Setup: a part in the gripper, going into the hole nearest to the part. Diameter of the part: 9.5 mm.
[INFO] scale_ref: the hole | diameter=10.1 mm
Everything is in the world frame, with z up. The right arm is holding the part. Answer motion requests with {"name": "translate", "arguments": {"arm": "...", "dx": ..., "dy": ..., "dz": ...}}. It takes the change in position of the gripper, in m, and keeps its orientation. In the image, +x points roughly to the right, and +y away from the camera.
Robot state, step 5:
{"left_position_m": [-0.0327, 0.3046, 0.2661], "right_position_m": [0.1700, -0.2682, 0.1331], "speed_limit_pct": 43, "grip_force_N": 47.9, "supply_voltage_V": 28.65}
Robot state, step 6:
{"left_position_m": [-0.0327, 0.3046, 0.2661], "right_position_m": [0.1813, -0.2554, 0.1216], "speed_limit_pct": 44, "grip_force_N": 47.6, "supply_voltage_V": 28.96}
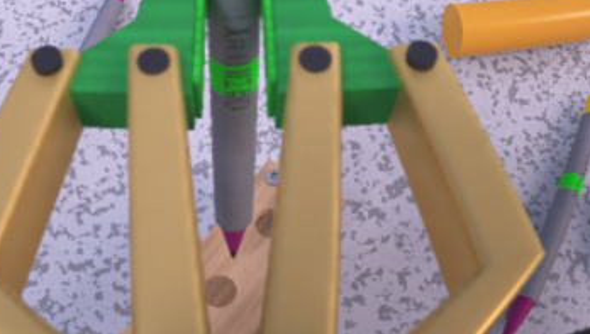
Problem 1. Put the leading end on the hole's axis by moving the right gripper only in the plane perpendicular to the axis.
{"name": "translate", "arguments": {"arm": "right", "dx": -0.0055, "dy": -0.0073, "dz": 0.0000}}
